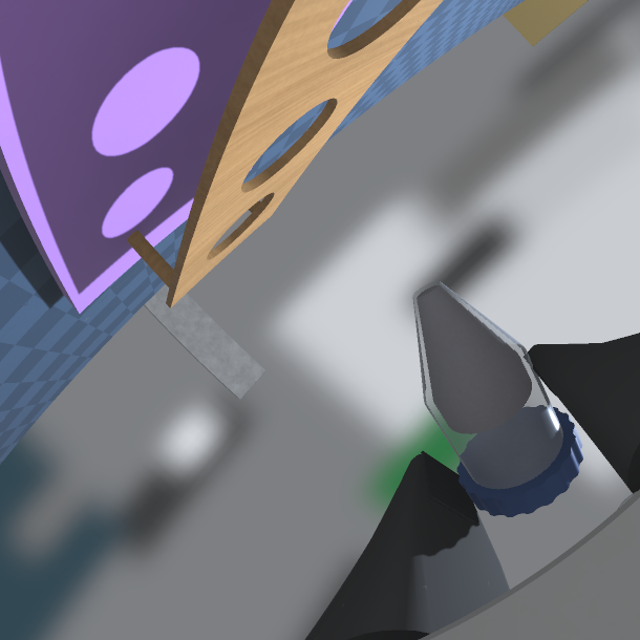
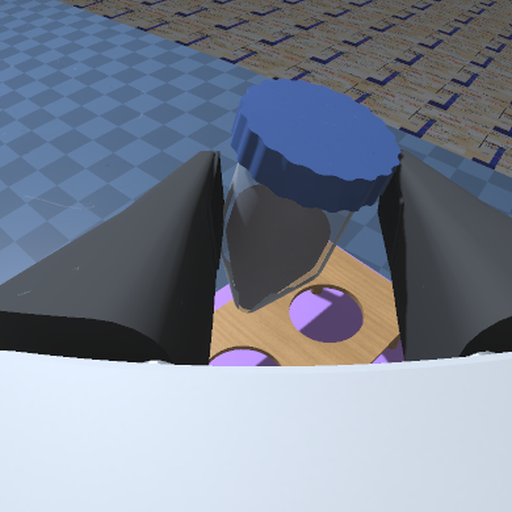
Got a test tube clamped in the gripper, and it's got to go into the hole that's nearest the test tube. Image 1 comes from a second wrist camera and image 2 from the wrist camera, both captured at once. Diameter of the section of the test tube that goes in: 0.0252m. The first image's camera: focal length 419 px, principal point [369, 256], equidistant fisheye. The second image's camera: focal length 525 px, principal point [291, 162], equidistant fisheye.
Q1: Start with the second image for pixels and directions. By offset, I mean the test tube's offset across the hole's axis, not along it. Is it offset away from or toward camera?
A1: Toward
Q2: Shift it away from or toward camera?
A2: Away
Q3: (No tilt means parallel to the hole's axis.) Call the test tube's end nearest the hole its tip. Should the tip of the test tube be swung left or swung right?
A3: It should be swung right.
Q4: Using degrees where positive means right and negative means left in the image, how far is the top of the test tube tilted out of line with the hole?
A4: 14°
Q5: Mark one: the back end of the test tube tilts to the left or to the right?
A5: right
